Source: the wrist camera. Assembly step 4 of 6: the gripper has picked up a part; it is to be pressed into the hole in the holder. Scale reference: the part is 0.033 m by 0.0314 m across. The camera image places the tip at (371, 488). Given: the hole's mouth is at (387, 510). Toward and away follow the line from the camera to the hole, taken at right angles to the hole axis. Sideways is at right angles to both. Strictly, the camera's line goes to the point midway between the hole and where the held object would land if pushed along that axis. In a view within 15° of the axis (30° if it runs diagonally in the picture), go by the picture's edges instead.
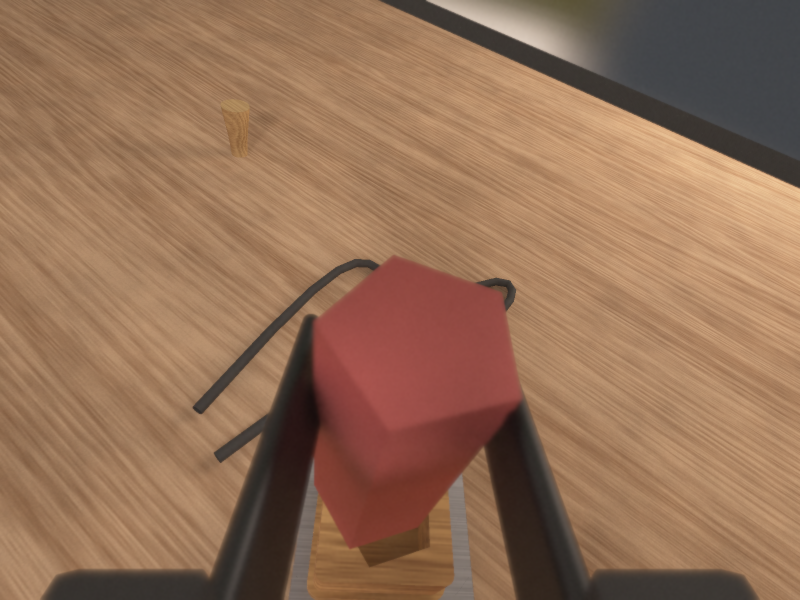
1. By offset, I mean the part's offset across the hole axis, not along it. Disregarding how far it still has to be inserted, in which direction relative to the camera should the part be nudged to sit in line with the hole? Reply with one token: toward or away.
away
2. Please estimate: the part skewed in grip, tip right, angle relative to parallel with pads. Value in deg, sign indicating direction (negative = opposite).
-9
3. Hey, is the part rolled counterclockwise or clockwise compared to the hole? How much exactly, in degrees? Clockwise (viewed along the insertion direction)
0°
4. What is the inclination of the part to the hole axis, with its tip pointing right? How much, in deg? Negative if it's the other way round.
1
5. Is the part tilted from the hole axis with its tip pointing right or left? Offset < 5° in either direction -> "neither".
neither
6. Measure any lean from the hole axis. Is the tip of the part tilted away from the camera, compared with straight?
Yes
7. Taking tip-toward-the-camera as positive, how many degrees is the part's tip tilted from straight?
-3 degrees
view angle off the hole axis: 18°
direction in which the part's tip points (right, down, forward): [-0.15, 0.63, 0.76]
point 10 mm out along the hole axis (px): (392, 502)
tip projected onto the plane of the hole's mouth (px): (358, 518)
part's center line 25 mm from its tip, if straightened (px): (385, 456)
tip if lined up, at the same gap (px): (405, 479)
